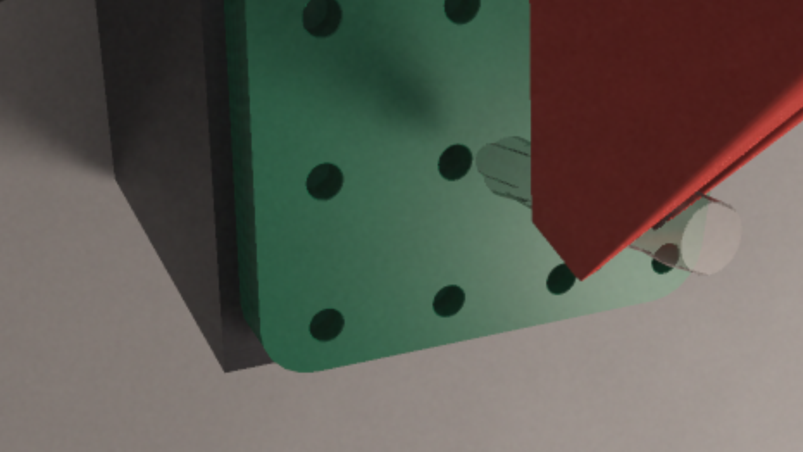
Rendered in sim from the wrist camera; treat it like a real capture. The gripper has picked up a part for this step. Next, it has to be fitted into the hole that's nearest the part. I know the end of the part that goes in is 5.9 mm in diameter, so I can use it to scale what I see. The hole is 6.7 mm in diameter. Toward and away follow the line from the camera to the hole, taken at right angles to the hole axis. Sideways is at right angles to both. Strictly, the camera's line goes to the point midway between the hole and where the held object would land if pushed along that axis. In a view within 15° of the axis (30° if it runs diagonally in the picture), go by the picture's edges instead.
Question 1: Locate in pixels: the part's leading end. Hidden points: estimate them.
(489, 159)
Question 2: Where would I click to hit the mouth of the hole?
(455, 162)
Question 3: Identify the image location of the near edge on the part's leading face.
(477, 151)
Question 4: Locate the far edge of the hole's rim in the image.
(467, 170)
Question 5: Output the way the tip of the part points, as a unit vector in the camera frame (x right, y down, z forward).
[-0.38, -0.29, 0.88]
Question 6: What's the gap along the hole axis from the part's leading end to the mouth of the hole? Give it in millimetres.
9 mm
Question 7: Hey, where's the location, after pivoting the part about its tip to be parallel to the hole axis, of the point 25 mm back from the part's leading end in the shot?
(568, 211)
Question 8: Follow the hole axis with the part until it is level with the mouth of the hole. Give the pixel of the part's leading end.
(465, 143)
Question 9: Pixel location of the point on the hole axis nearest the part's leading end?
(478, 178)
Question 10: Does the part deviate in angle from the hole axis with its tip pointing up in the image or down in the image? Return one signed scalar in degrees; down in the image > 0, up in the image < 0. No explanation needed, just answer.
7
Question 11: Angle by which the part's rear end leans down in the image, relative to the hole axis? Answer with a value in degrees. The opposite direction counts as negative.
-7
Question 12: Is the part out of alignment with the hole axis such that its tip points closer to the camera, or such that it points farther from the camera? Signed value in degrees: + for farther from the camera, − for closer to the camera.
4
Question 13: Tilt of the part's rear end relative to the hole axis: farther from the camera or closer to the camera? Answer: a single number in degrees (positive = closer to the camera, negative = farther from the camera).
4
